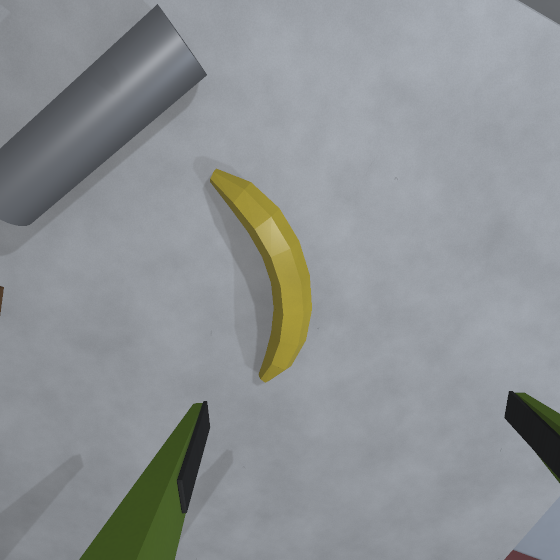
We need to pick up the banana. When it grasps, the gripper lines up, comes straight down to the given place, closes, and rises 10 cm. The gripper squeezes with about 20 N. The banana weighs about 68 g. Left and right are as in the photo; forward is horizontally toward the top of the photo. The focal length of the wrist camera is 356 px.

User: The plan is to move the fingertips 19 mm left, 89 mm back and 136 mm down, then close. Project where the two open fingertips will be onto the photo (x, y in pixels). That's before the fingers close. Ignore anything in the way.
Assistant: (224, 397) and (358, 393)

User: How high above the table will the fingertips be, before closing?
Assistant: 14 mm

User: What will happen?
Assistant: The fingers miss it, and close on air.
